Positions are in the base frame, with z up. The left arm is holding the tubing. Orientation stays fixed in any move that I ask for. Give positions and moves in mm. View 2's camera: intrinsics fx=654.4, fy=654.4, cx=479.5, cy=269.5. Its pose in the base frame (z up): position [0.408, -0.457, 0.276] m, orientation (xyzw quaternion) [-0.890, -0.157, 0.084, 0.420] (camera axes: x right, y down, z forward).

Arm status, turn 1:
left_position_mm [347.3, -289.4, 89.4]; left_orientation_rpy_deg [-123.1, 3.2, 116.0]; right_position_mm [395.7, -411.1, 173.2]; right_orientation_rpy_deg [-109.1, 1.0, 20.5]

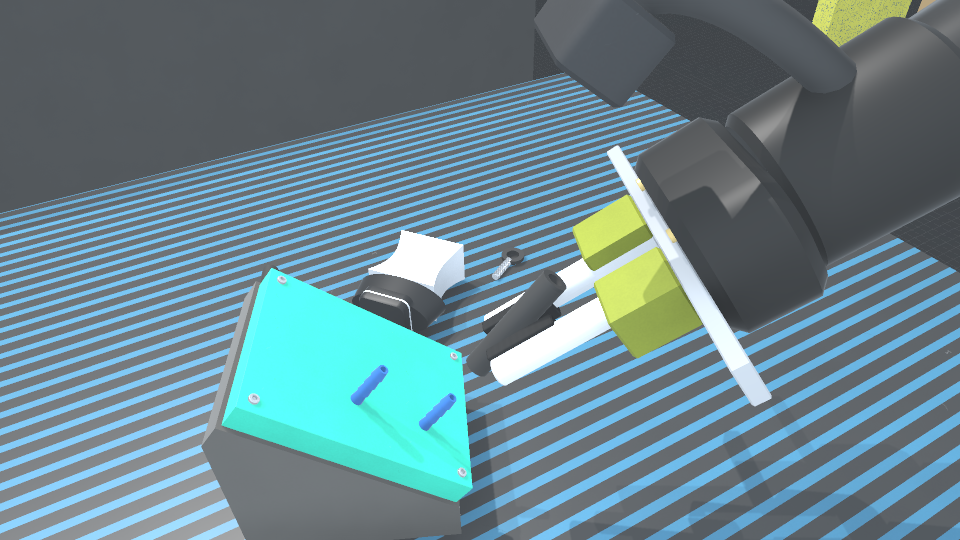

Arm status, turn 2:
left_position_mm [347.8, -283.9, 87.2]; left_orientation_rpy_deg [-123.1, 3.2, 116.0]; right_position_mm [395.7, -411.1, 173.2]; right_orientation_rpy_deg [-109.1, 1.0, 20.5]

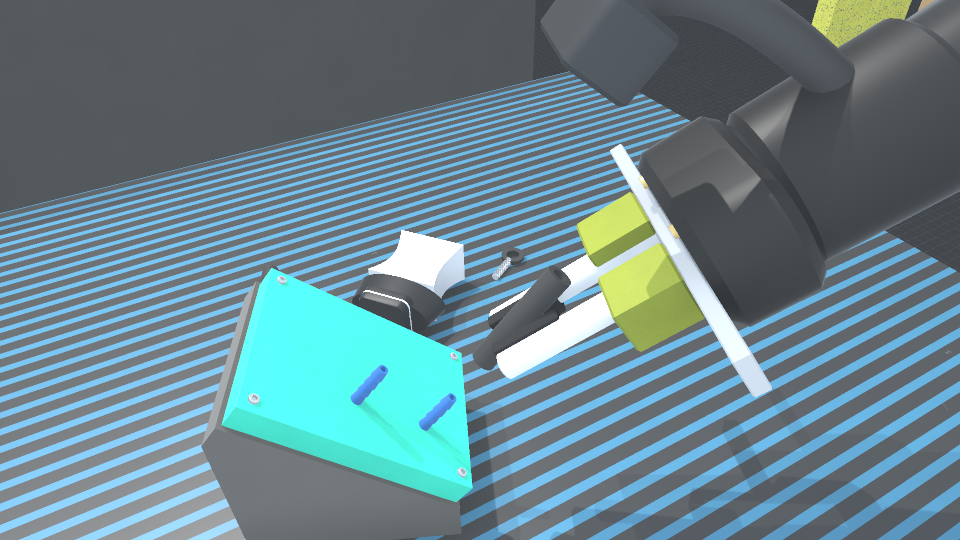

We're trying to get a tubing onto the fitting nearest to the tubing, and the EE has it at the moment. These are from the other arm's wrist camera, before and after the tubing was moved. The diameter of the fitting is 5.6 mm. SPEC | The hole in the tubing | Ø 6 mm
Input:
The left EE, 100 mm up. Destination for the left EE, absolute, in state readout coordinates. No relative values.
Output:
[347.8, -283.9, 187.2]
